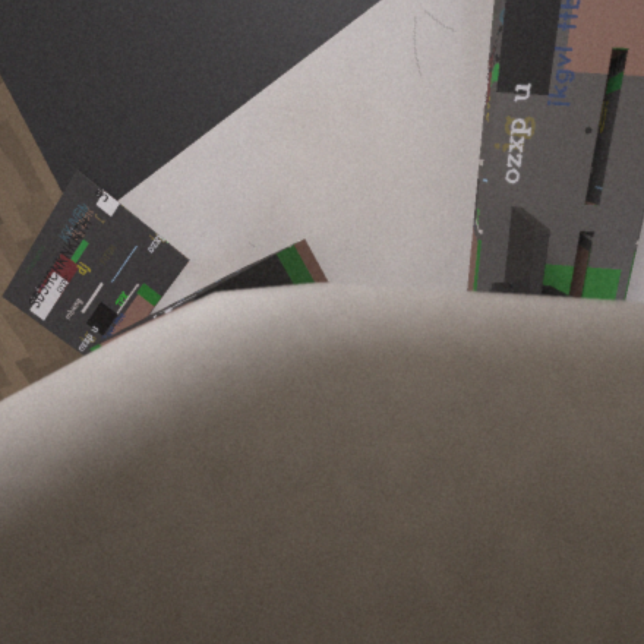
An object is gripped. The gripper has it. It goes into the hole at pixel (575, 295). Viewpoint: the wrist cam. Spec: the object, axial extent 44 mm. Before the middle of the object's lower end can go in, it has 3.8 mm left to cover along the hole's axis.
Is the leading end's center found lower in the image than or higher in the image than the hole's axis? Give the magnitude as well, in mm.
higher, 9.4 mm

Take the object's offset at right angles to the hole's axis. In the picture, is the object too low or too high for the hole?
It's too high in the picture.

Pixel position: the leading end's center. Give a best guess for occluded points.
(509, 271)

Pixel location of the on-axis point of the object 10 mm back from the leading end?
(513, 280)

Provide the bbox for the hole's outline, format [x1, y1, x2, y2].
[559, 231, 594, 353]

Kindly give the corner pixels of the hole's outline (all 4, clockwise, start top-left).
(580, 231), (594, 232), (571, 353), (559, 352)

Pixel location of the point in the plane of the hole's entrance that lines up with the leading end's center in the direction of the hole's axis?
(508, 268)

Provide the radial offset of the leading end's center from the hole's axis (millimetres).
26.0 mm
